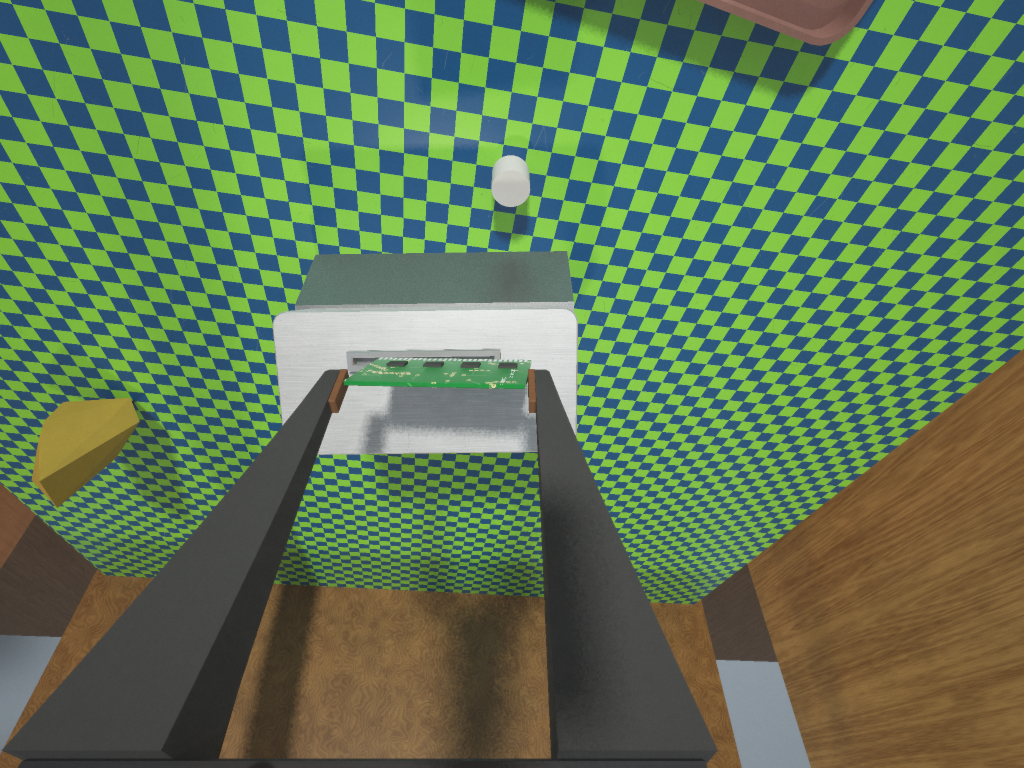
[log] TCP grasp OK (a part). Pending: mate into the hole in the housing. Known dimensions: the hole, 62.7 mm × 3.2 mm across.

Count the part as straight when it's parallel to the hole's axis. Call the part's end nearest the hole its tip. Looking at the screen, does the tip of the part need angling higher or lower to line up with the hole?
Lower
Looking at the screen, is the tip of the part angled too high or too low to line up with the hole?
Too high
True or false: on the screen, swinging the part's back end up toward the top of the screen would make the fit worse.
False
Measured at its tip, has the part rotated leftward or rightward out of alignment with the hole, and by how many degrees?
Rightward, 5°
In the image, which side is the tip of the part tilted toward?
Right
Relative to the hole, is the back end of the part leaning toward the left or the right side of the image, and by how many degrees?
Toward the left side, 5 degrees
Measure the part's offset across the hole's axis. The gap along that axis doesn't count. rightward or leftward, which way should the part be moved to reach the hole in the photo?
leftward
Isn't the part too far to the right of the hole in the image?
Yes
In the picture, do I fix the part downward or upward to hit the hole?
Fix it downward in the picture.
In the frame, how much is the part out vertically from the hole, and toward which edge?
3.4 mm, toward the top edge
